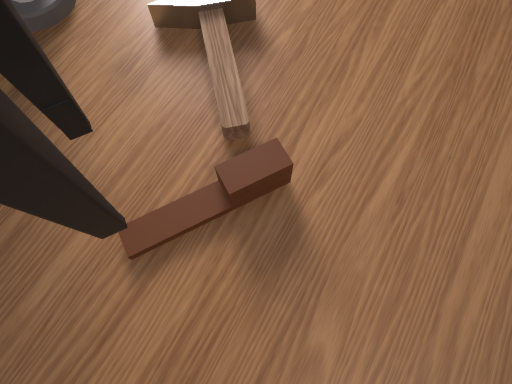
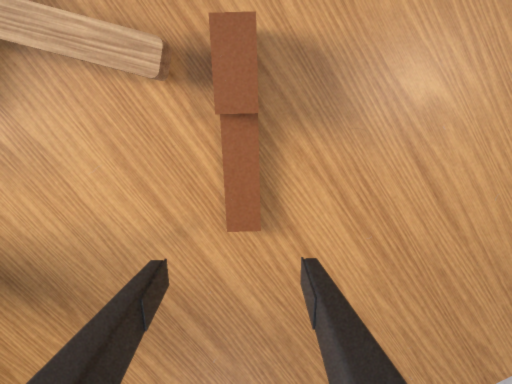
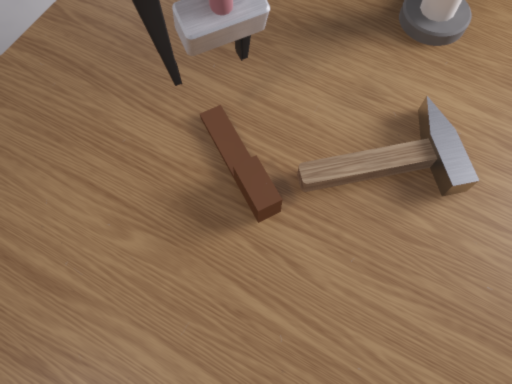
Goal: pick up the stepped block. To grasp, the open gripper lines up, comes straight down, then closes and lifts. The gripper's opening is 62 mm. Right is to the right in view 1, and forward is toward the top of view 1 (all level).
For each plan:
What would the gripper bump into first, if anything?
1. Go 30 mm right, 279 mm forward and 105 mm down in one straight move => The hammer
